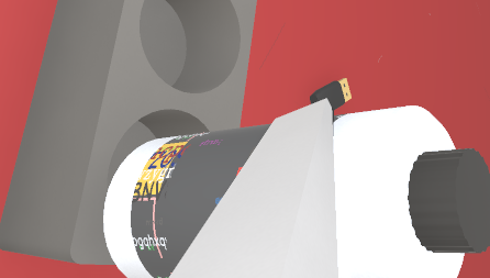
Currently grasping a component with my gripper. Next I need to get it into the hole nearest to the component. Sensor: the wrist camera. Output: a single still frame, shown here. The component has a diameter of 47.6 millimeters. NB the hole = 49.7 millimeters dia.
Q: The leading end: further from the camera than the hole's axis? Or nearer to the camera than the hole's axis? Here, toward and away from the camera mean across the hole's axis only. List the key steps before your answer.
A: Leading end at (162, 209), hole at (169, 177)
Gap along the axis ≈ 13.1 mm
Pushed straight in, it lands at (140, 208)
Its miss has a component of 25.2 px nearer to the camera
Scale that way ≈ 2.38 px/mm
Offset = 25.2 / 2.38 = 10.6 mm
Final answer: Nearer

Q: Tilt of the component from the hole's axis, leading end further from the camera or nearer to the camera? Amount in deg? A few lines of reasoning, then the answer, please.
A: Leading end at (162, 209)
50 mm back along its center line: (275, 206)
If it were straight, that would be at (267, 216)
The difference has a component of 7.6 px further from the camera
At about 2.45 px/mm, that's 7.6 / 2.45 = 3.1 mm
Its tail end leans asin(3.1 / 50) = 4° that way, so its leading end points nearer to the camera
Final answer: 4 degrees nearer

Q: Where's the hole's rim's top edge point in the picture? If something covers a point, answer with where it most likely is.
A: (176, 109)

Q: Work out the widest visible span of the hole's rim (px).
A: 141

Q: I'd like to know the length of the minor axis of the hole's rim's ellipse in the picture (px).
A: 112

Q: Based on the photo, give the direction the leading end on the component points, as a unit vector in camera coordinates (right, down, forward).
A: [-0.82, 0.20, 0.53]

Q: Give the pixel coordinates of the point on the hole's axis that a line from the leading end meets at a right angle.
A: (191, 177)

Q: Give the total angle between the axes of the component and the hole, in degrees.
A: 5
